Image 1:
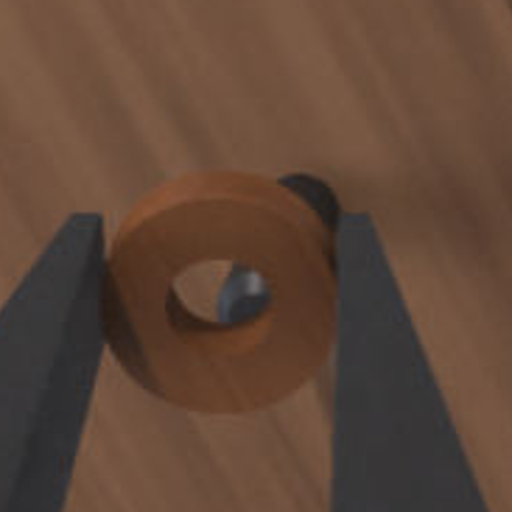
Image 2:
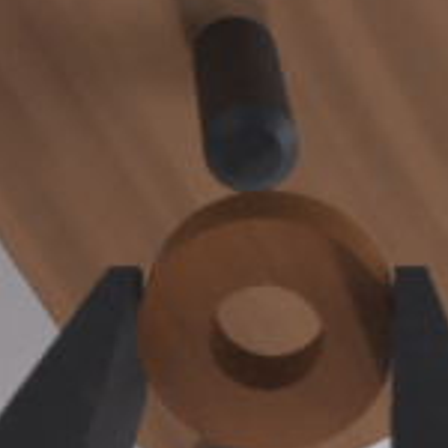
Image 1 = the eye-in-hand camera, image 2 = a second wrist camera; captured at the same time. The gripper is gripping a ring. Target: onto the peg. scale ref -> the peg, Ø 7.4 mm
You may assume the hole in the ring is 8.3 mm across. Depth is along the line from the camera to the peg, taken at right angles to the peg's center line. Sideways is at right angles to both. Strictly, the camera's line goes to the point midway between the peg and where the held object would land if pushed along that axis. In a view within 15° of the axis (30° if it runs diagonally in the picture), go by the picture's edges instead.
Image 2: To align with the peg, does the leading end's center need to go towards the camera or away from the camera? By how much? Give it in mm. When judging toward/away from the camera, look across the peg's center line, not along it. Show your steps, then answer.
Image 2: leading end at [271, 304], peg at [252, 154]
Image 1: leading end at [224, 276], peg at [255, 318]
Let g be the gap along the axis, d the offset away from image 2's camera, and s the offset to the right in image 2
s ≈ -0.5 mm
In image 2 it looks 11.1 mm out along the axis: 0.36 g + 0.93 d = 11.1
In image 1 it looks -2.1 mm out along the axis: 0.47 g - 0.77 d + 0.43 s = -2.1
Solving: g = 9.5 mm, d = 8.3 mm
Final answer: Towards, 8.3 mm
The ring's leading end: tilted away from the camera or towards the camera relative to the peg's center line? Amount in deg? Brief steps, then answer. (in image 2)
Leading end at [271, 304]
10 mm back along its center line: [262, 363]
If it were straight, that would be at [281, 363]
The difference has a component of 3.0 px towards the camera
At about 12.88 px/mm, that's 3.0 / 12.88 = 0.2 mm
Its tail end leans asin(0.2 / 10) = 1° that way, so its leading end points away from the camera
Final answer: Away, 1 deg
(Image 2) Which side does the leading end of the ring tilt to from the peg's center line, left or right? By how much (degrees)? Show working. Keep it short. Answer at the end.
Leading end at [271, 304]
10 mm back along its center line: [262, 363]
If it were straight, that would be at [281, 363]
The difference has a component of 18.8 px left
At about 14.39 px/mm, that's 18.8 / 14.39 = 1.3 mm
Its tail end leans asin(1.3 / 10) = 7° that way, so its leading end points right
Final answer: Right, 7 deg
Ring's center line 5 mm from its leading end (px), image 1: [220, 303]
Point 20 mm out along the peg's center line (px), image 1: [207, 431]
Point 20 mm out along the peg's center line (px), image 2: [270, 257]
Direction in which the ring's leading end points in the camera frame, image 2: [0.00, -0.39, 0.92]
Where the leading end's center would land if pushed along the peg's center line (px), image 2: [262, 253]
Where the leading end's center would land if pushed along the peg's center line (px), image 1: [246, 228]
